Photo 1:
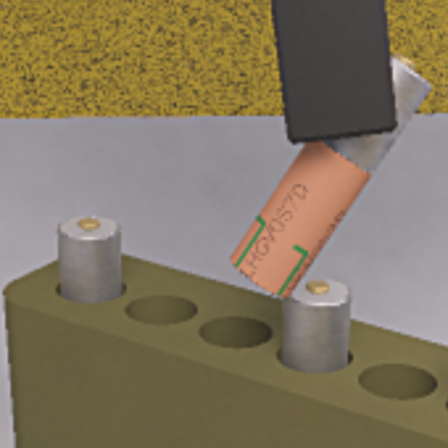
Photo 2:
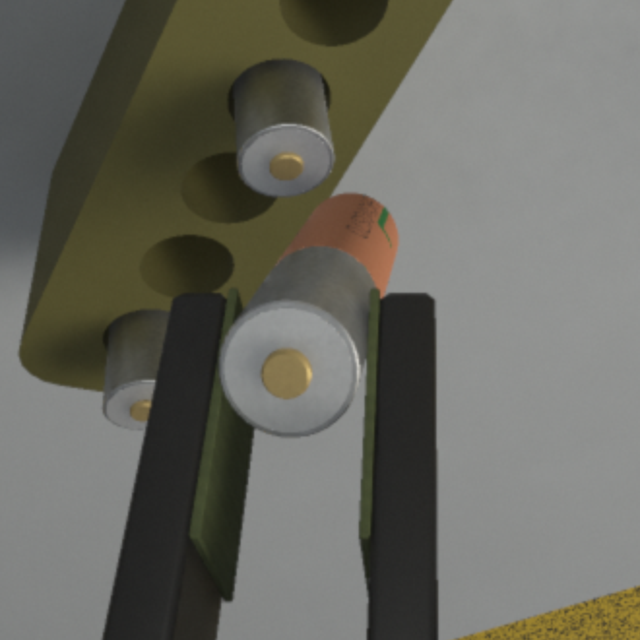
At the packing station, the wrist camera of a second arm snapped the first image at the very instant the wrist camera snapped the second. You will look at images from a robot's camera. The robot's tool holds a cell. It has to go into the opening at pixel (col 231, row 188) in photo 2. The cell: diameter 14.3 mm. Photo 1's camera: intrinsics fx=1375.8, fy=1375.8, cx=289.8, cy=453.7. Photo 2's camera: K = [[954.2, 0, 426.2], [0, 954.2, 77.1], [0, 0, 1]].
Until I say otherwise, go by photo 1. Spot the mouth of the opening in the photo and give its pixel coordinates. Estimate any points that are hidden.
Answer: [235, 332]
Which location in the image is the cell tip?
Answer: [258, 279]
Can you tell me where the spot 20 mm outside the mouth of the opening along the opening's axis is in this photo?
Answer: [237, 246]
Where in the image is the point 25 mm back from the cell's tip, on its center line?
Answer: [328, 174]
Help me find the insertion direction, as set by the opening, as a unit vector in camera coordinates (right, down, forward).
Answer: [-0.03, 0.86, 0.50]
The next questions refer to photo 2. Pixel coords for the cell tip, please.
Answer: [351, 238]
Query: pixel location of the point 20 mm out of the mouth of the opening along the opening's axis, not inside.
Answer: [234, 277]
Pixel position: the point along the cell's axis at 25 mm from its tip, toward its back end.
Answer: [326, 290]
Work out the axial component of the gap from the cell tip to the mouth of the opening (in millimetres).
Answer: 21
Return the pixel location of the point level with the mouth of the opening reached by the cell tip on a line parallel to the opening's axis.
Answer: [336, 150]
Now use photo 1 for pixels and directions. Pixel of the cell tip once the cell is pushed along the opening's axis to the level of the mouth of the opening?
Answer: [256, 371]
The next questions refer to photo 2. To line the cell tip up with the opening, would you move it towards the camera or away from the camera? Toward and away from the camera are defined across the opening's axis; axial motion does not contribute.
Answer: Away
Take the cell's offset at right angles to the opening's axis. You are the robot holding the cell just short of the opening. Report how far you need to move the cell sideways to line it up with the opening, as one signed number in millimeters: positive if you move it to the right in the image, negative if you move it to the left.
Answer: -18 mm
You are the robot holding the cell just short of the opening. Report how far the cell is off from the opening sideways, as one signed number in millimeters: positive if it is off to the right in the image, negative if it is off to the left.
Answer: +18 mm
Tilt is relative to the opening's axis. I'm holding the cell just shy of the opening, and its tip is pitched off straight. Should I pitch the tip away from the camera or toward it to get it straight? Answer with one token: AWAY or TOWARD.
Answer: TOWARD
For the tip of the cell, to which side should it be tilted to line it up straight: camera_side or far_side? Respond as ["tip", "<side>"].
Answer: ["tip", "camera_side"]
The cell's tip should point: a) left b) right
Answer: a
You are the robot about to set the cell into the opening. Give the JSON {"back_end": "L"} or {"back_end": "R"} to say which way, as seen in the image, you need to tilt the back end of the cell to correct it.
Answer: {"back_end": "R"}
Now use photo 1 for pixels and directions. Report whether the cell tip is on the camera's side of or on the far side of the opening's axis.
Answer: Camera's side
